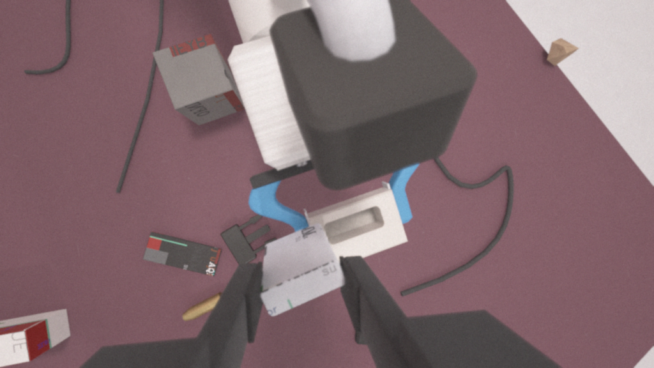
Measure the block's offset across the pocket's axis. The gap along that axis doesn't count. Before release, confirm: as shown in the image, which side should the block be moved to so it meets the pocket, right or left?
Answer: Right
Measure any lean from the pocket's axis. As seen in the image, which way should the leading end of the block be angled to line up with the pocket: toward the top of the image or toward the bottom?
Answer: bottom
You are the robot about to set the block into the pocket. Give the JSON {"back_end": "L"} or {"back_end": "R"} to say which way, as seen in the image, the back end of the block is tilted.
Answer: {"back_end": "R"}
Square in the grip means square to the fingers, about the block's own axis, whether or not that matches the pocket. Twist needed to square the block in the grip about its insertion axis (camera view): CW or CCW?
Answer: CW
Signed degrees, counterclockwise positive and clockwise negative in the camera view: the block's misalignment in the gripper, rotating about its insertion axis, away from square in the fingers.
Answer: 19°
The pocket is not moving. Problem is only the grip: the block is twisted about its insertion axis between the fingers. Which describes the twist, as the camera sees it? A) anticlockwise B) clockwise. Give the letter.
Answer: A
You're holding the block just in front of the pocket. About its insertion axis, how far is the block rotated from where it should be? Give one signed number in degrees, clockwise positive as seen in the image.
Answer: -3°
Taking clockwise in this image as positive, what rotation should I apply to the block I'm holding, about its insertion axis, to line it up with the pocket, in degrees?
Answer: +3°
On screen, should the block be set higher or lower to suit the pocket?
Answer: higher
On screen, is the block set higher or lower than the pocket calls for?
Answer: lower
